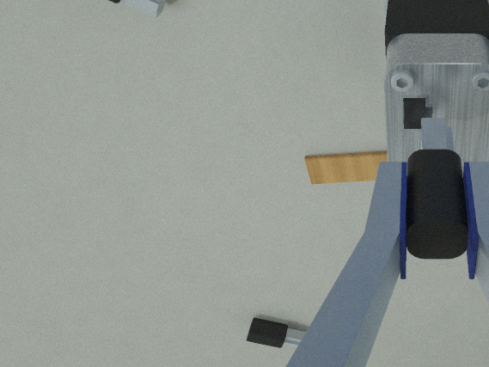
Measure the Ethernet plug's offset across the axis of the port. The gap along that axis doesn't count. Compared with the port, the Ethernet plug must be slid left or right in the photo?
Left
